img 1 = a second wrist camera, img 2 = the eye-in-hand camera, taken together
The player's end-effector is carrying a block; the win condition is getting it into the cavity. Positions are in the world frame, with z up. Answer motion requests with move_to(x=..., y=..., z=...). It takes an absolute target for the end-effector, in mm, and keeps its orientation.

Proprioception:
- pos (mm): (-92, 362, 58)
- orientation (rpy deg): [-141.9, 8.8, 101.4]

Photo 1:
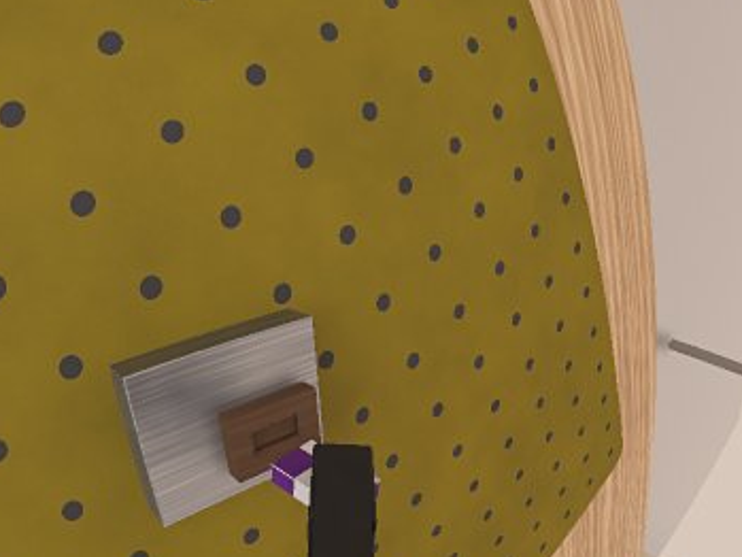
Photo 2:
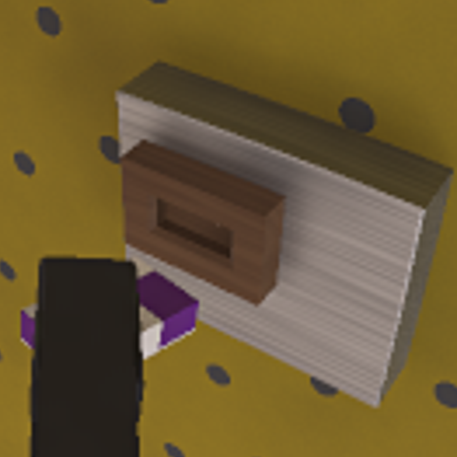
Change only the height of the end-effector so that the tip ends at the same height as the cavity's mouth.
move_to(x=-92, y=362, z=40)
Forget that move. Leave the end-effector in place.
move_to(x=-92, y=362, z=58)
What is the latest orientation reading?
[-141.9, 8.8, 101.4]
